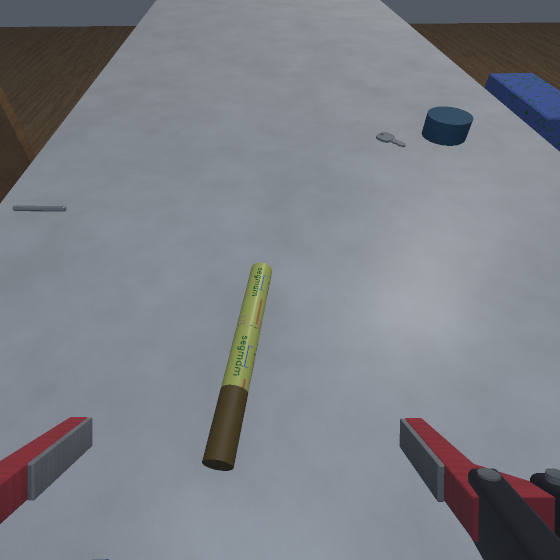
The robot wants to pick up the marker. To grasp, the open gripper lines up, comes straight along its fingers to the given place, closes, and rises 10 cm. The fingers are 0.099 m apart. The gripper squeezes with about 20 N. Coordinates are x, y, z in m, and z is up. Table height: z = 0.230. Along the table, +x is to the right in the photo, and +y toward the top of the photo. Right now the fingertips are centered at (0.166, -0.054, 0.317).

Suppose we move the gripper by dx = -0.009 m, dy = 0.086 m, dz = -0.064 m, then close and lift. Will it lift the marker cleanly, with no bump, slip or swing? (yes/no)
no

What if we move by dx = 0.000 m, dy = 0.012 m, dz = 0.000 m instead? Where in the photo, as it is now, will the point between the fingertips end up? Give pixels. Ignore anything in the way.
(248, 397)

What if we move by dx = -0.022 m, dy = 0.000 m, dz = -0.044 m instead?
(197, 475)

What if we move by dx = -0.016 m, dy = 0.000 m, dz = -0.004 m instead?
(198, 436)

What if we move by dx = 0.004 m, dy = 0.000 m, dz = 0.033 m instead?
(254, 380)
